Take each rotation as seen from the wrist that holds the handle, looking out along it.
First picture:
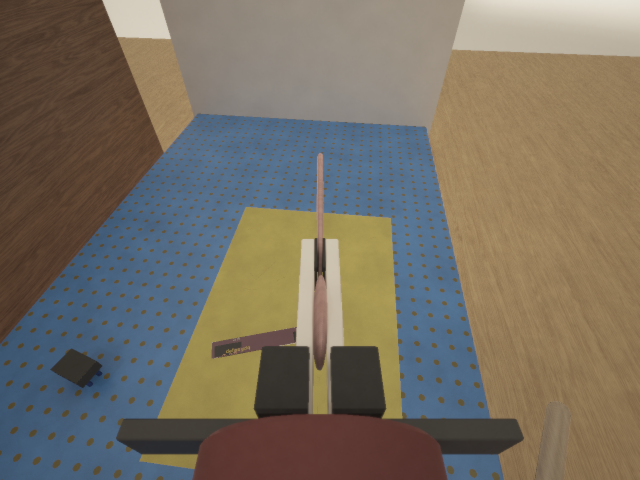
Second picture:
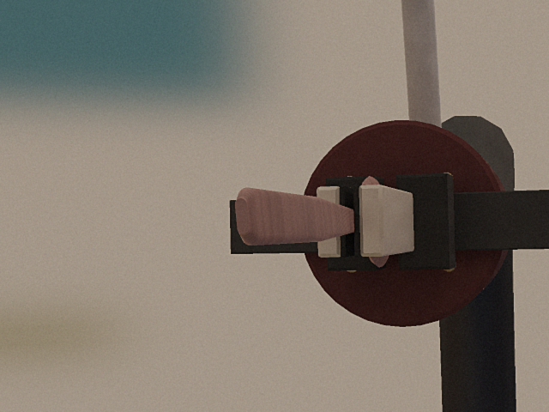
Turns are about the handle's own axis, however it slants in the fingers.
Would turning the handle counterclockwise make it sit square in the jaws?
Yes
